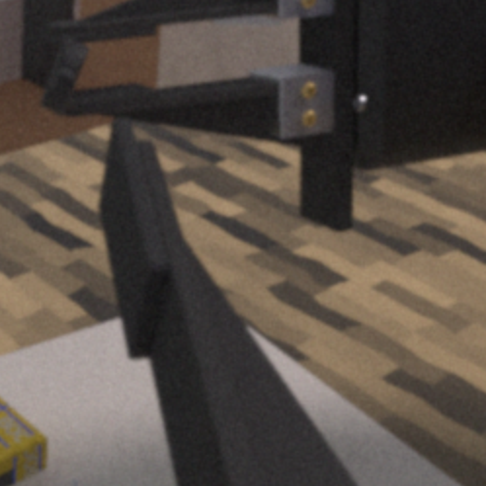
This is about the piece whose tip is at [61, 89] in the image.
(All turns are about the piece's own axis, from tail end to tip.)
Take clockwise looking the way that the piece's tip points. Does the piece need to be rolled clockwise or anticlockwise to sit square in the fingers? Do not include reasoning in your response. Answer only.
Clockwise
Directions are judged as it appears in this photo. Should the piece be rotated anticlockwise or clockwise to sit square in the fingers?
Anticlockwise
